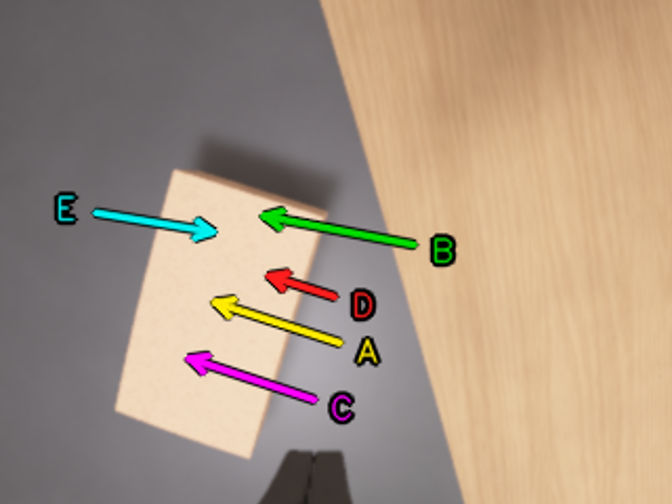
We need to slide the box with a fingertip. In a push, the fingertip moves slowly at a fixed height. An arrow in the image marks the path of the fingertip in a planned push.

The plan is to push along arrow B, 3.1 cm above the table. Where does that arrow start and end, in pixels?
From (413, 244) to (264, 216)

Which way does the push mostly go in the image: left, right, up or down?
left

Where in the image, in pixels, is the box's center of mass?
(220, 311)

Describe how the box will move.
It slides, and turns counterclockwise by about 20° (seen from above).
